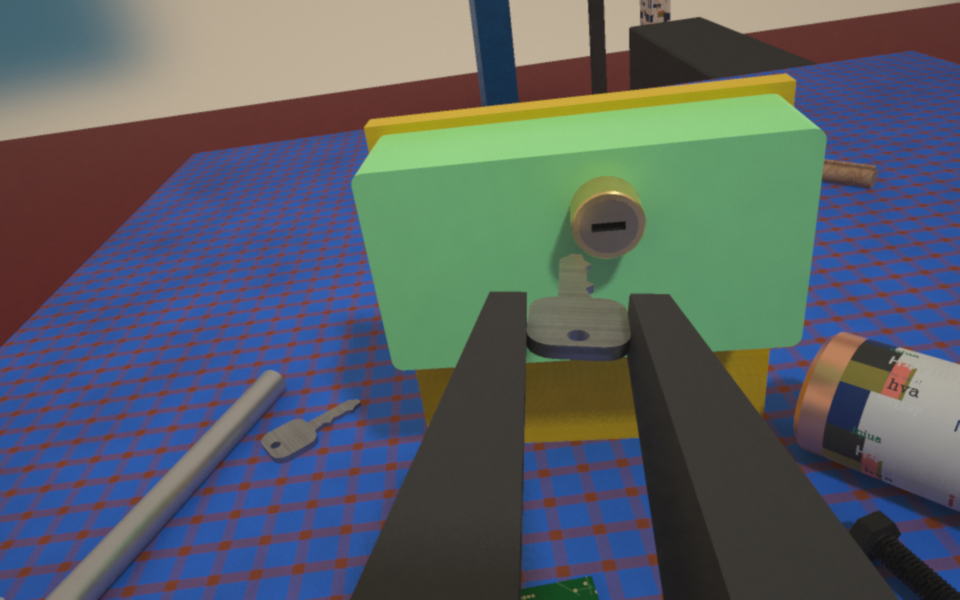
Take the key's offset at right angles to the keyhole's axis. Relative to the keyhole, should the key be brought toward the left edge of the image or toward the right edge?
It should be brought toward the right edge.
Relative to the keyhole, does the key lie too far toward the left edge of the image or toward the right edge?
It lies too far toward the left edge.
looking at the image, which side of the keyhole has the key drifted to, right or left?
left
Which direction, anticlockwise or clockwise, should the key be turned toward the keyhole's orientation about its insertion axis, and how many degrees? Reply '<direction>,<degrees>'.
anticlockwise,6
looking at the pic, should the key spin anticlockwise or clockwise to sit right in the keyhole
anticlockwise
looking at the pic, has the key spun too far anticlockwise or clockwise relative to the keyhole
clockwise
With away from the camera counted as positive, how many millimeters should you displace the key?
-2.6 mm
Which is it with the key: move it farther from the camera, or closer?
Move it closer to the camera, 2.6 mm.
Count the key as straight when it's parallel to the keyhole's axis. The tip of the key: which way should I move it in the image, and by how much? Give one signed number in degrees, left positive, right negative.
2°
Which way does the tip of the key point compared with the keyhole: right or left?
Right
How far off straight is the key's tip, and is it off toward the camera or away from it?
3°, away from the camera
